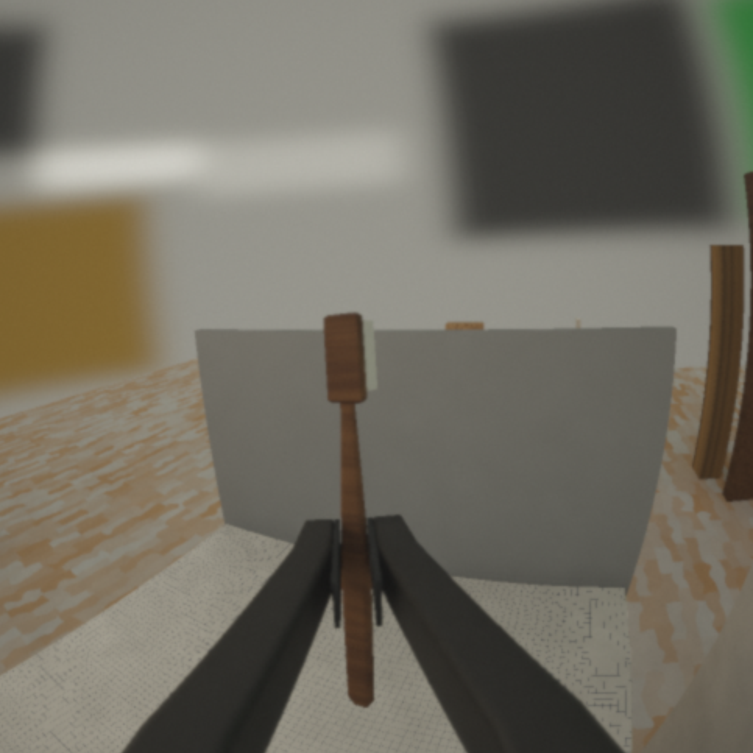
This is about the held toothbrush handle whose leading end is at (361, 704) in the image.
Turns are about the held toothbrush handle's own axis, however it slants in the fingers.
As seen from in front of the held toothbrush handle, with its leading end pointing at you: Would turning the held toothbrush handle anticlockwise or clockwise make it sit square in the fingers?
clockwise
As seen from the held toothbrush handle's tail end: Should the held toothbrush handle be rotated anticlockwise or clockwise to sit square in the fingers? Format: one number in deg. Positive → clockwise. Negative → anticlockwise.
-29.9
